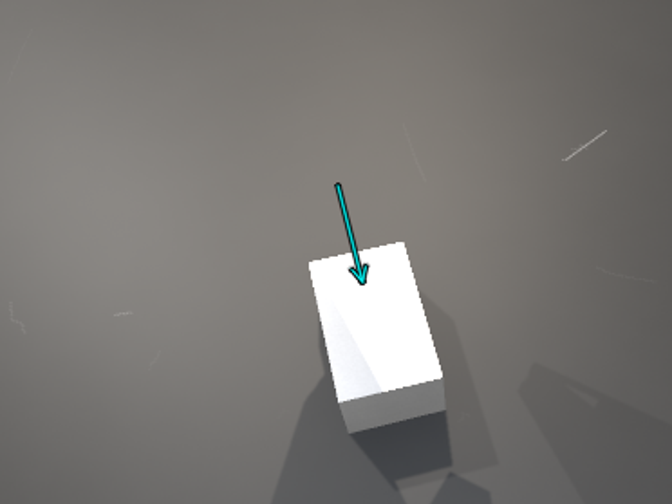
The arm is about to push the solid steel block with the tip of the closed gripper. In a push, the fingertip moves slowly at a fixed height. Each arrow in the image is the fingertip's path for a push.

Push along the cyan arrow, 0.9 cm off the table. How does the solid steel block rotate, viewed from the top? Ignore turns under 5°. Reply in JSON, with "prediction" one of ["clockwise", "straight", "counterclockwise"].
{"prediction": "straight"}

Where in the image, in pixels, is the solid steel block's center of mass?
[376, 335]

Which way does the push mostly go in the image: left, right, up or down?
down

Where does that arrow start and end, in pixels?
From [337, 185] to [362, 281]
